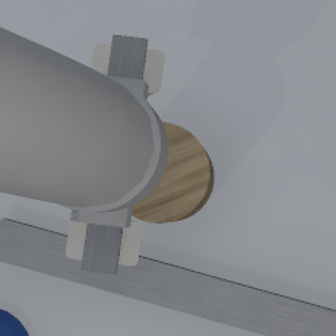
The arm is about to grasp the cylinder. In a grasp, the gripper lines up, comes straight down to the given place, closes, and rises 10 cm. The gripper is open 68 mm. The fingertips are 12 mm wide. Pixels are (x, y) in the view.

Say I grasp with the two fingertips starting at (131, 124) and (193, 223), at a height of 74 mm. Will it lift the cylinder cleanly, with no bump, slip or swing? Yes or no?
Yes
